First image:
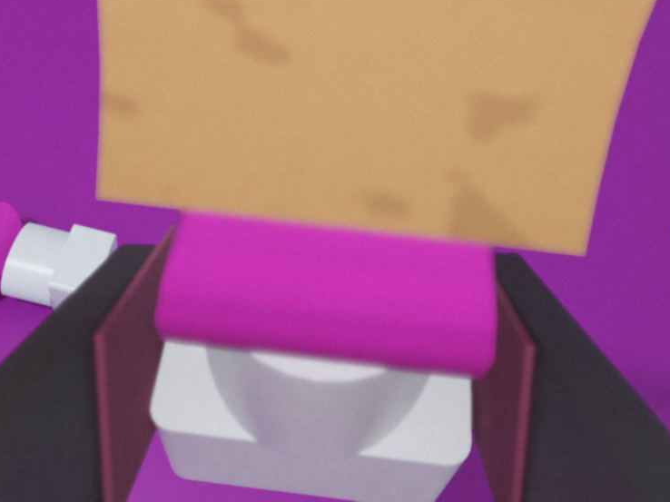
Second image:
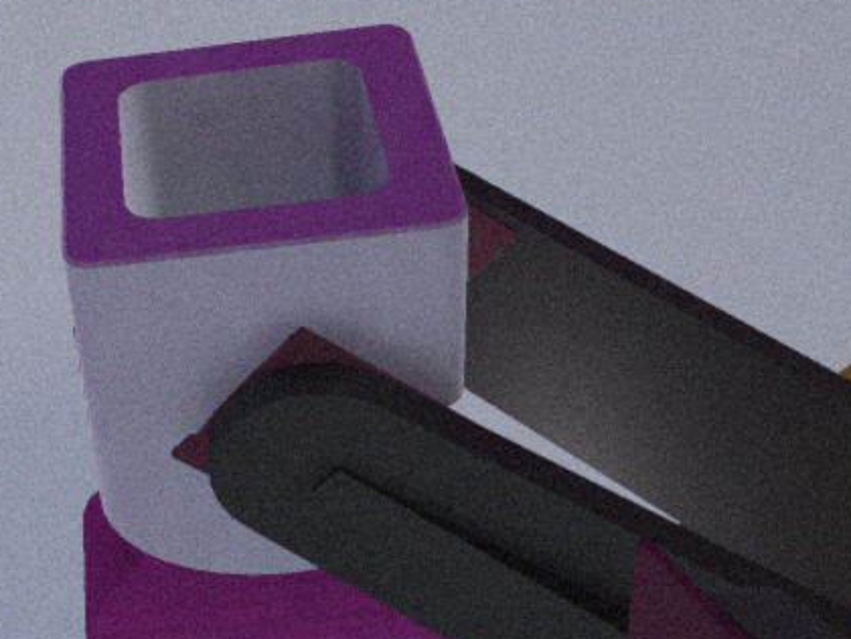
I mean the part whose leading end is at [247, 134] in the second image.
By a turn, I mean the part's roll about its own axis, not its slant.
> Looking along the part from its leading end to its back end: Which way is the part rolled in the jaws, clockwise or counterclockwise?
counterclockwise
